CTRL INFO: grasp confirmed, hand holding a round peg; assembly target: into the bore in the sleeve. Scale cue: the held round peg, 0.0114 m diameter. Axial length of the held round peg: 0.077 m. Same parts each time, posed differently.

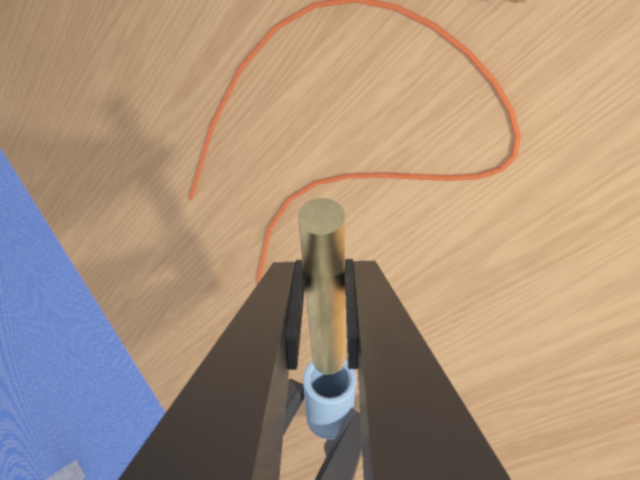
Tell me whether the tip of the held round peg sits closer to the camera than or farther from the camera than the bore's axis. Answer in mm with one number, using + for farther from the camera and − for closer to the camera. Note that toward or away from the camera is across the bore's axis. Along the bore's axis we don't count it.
+4

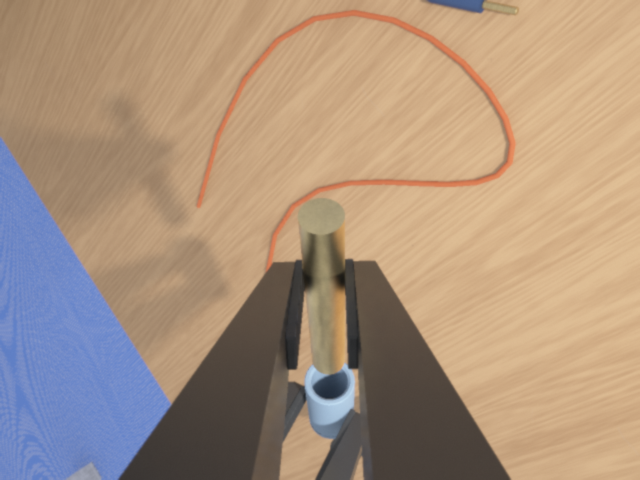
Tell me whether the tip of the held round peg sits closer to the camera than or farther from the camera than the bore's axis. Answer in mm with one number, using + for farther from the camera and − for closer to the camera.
0

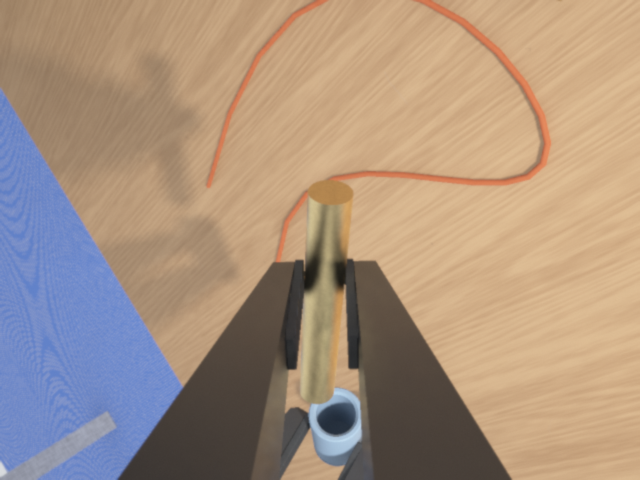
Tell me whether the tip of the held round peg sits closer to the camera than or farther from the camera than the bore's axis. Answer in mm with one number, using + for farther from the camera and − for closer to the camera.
+5

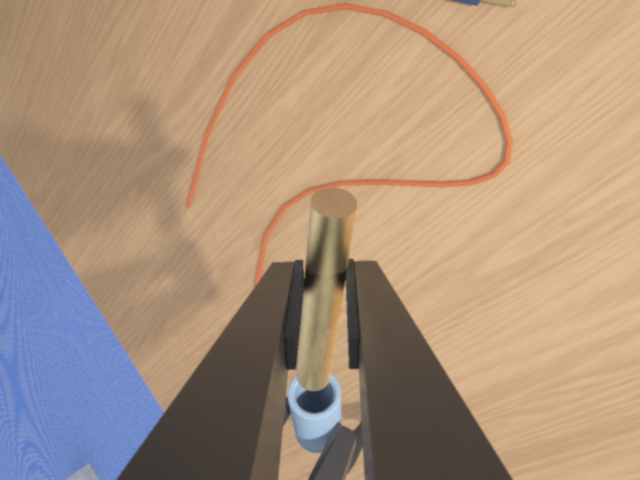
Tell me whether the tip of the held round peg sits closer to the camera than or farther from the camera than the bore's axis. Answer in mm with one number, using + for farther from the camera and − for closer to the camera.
+2

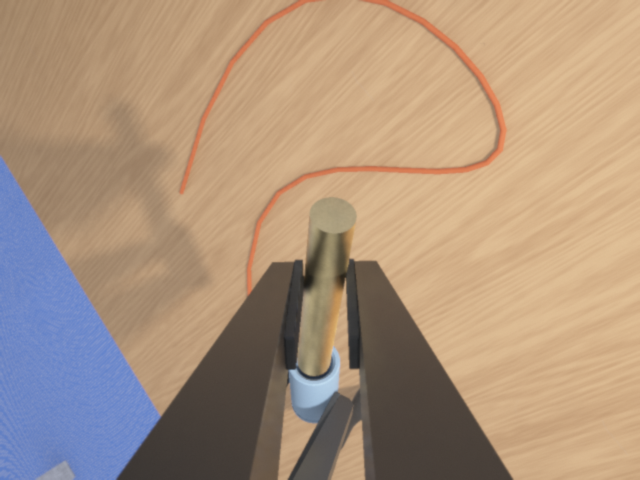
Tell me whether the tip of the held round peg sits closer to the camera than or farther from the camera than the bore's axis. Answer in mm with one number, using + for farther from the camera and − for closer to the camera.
-3

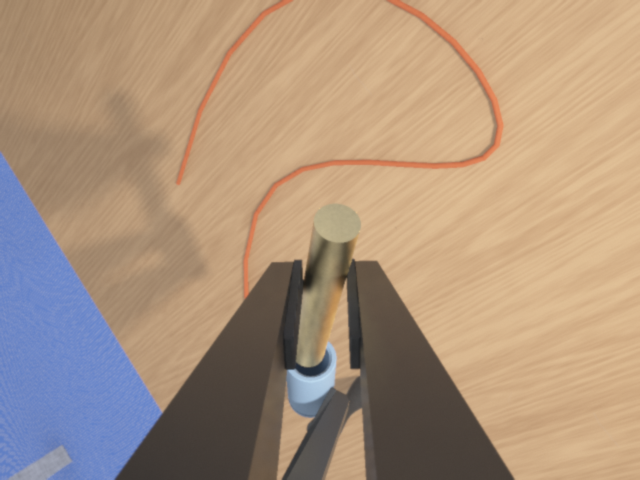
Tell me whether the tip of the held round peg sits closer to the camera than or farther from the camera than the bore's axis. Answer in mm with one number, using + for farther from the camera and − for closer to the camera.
-1
